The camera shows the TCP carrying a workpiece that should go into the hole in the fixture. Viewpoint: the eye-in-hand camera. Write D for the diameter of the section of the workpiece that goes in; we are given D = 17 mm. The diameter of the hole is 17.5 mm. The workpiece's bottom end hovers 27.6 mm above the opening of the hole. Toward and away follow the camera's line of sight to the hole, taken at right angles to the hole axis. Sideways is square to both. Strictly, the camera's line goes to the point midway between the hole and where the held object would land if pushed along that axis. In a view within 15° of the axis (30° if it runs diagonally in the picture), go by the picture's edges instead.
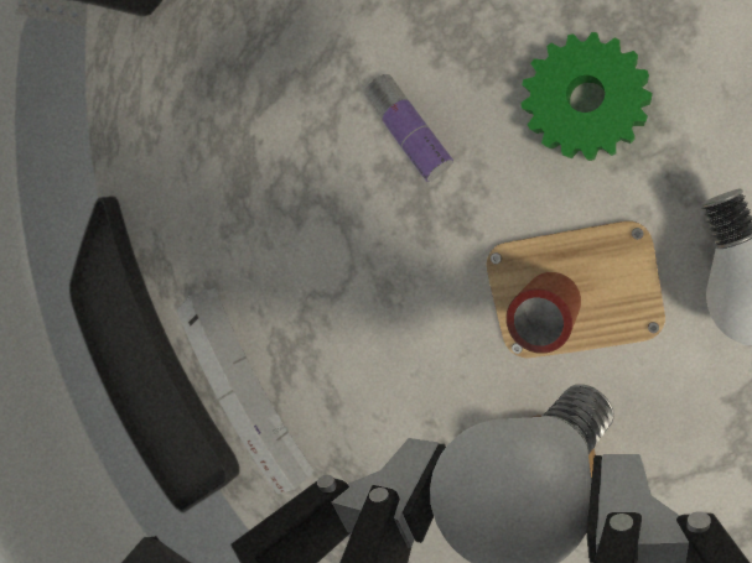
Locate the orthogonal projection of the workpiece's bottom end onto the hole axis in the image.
x=520, y=351
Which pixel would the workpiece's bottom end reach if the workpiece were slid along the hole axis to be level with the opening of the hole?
x=596, y=368
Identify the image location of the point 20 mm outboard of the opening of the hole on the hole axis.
x=525, y=342
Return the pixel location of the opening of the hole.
x=538, y=322
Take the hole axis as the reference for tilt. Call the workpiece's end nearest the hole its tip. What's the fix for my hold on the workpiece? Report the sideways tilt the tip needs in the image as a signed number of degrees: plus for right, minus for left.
-18.4°
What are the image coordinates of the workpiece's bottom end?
x=589, y=405
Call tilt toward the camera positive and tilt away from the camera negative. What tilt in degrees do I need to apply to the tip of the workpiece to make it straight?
-19.3°
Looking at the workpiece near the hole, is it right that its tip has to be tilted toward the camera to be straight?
No
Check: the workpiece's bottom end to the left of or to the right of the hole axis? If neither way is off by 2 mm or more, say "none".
Right
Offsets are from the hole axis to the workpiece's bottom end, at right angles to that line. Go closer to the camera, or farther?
Closer.
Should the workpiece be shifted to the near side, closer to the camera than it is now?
Yes
